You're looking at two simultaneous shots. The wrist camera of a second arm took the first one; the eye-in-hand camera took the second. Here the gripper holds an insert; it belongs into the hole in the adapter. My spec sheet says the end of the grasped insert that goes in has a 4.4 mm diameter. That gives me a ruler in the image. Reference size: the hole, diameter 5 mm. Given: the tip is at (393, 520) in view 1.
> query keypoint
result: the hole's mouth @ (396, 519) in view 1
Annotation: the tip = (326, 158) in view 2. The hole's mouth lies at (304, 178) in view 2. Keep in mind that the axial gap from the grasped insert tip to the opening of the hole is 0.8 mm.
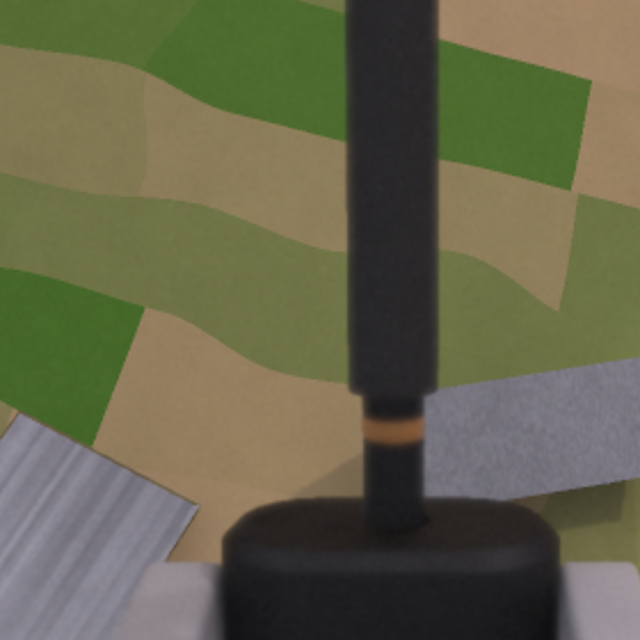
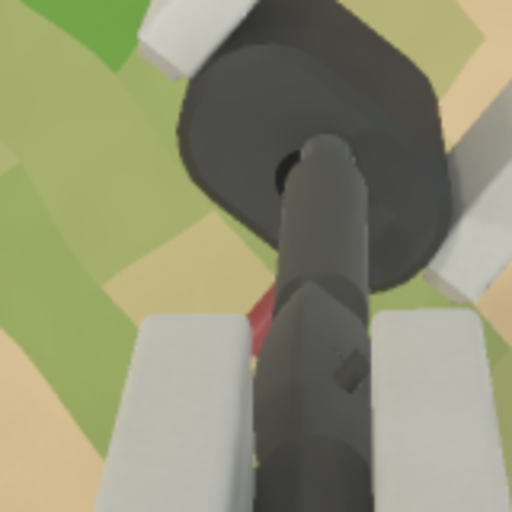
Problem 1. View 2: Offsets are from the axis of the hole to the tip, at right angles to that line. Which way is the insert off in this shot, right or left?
It's off to the right.
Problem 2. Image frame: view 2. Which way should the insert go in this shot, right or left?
It should go left.
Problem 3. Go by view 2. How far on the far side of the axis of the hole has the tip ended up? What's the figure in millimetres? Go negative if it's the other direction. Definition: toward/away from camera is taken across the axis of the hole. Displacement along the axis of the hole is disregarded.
-2
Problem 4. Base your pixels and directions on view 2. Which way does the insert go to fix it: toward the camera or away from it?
Away from the camera, 2 mm.
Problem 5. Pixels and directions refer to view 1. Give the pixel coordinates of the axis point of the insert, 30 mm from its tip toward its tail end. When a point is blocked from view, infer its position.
(392, 107)
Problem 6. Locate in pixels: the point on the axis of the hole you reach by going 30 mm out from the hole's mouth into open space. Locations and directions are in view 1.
(395, 116)
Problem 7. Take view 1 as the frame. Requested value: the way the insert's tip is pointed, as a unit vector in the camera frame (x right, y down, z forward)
[0.00, 0.98, 0.18]
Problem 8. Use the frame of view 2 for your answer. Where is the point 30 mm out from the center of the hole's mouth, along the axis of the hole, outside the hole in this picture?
(296, 296)
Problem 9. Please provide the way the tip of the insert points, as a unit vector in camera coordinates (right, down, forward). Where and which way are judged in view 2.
[0.00, -0.18, 0.98]
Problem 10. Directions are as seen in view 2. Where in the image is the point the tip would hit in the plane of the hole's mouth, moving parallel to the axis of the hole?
(326, 156)
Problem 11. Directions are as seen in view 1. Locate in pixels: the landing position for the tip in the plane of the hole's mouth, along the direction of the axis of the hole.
(393, 531)
